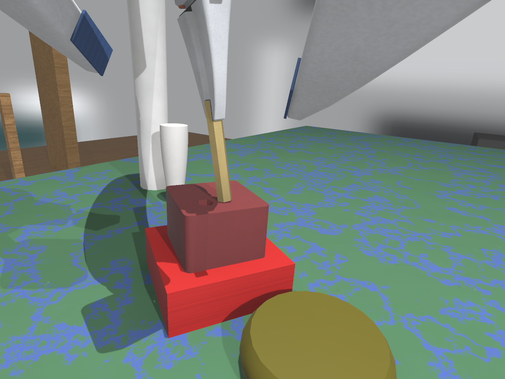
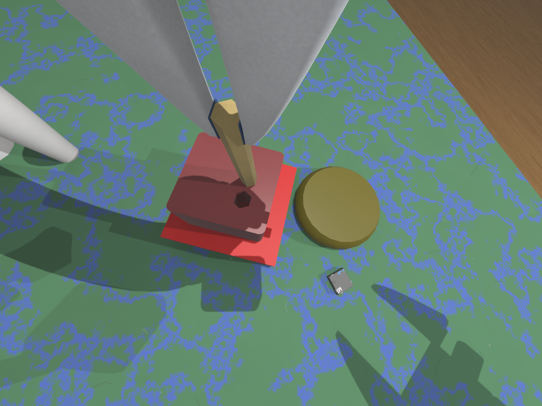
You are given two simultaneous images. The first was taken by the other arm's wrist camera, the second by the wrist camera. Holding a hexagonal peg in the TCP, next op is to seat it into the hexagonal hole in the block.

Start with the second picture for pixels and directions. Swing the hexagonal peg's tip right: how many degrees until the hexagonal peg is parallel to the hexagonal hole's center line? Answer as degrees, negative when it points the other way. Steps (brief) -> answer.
Tip at (249, 179)
50 mm back along its center line: (240, 152)
If it were straight, that would be at (248, 143)
The difference has a component of 8.6 px left
At about 1.76 px/mm, that's 8.6 / 1.76 = 4.9 mm
Its tail end leans asin(4.9 / 50) = 6° that way, so its tip points right
So: -6

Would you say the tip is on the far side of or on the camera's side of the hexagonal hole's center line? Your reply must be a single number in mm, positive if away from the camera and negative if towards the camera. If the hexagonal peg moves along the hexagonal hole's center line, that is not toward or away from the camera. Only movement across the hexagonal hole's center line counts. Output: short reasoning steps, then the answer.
The second picture: tip at (249, 179), hexagonal hole at (242, 199)
The first picture: tip at (224, 199), hexagonal hole at (205, 202)
Let g be the gap along the axis, d the offset away from the second picture's camera, and s the offset to the right in the second picture
s ≈ 7.2 mm
In the second picture it looks 15.2 mm out along the axis: 0.32 g + 0.94 d - 0.07 s = 15.2
In the first picture it looks 2.6 mm out along the axis: 0.93 g + 0.23 d - 0.28 s = 2.6
Solving: g = 0.9 mm, d = 16.4 mm
So: +16.4

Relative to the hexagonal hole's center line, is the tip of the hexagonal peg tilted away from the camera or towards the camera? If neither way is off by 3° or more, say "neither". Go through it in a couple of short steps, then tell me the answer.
If it were straight, the hexagonal peg would be seen about 25° from end-on
It's seen about 19° from end-on
Its tail end leans 25 - 19 = 6° towards the camera, so its tip points away from the camera
So: away
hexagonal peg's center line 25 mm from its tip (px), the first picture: (221, 172)
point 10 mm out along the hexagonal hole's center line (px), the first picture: (205, 191)
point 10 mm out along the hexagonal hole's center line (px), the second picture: (241, 195)
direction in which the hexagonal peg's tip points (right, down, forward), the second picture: [0.00, 0.20, 0.98]
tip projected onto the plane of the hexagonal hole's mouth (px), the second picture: (249, 180)
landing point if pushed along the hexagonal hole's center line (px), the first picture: (224, 200)
